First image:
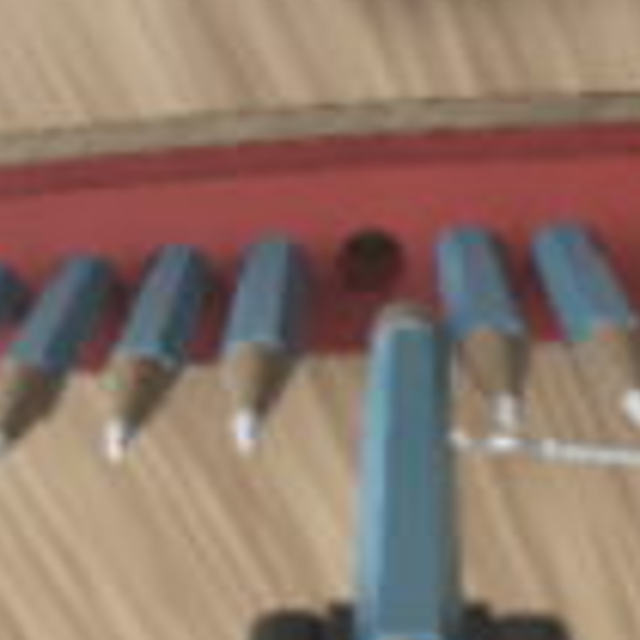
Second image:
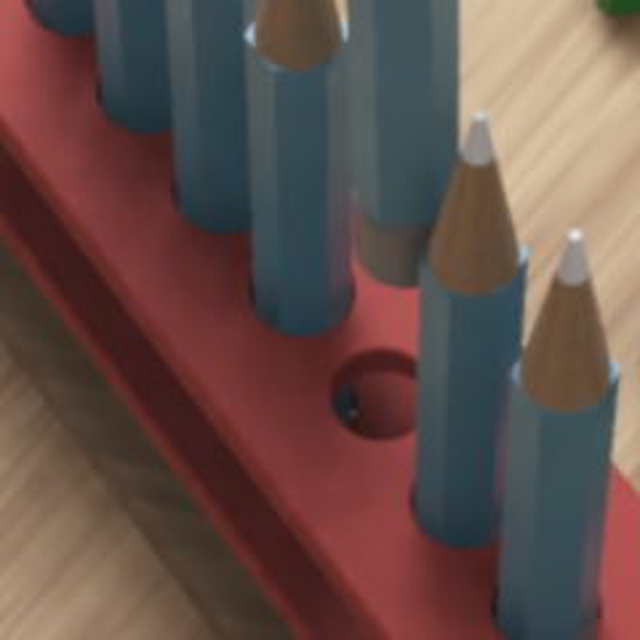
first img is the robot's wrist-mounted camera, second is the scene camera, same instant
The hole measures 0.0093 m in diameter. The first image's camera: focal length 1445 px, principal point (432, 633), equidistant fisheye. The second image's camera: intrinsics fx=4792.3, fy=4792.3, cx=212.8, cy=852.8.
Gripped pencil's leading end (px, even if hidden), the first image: (410, 333)
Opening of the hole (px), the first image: (372, 262)
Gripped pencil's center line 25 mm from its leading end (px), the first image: (409, 416)
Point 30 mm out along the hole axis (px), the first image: (375, 337)
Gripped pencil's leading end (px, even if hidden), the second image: (406, 252)
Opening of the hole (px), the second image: (382, 394)
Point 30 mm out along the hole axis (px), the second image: (384, 203)
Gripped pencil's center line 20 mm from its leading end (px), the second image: (404, 105)
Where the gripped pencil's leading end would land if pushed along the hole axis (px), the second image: (403, 429)
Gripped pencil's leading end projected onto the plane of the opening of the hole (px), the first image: (402, 263)
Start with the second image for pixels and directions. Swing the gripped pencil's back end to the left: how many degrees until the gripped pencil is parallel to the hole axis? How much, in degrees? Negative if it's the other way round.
-1
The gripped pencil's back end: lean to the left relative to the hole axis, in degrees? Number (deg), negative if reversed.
1
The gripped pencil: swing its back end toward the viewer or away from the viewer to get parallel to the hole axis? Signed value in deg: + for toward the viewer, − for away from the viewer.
2
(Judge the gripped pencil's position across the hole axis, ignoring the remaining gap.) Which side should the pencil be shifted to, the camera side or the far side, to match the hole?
The far side, 4 mm.
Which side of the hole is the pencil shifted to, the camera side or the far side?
The camera side, 4 mm.
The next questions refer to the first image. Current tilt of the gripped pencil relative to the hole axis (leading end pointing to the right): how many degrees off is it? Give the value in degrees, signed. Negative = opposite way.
2
